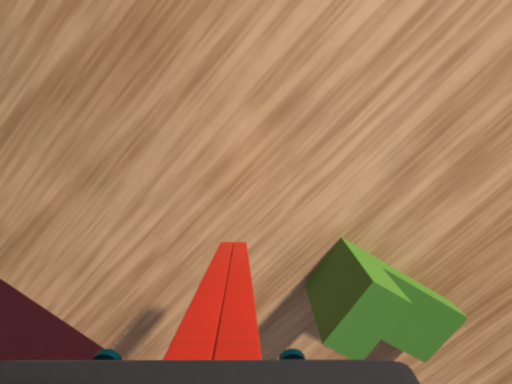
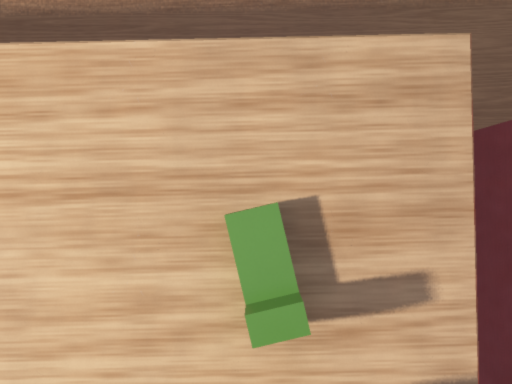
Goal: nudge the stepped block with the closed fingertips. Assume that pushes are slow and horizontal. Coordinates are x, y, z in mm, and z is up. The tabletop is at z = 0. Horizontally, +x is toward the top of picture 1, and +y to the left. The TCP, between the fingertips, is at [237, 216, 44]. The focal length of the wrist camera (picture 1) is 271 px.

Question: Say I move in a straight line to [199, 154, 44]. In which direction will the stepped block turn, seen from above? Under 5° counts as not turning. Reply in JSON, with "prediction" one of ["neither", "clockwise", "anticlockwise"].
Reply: {"prediction": "neither"}

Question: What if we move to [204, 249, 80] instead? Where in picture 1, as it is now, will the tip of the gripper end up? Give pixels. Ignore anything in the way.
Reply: [144, 365]

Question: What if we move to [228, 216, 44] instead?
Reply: [234, 263]

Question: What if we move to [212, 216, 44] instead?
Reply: [234, 291]

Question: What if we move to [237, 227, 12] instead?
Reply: [220, 221]
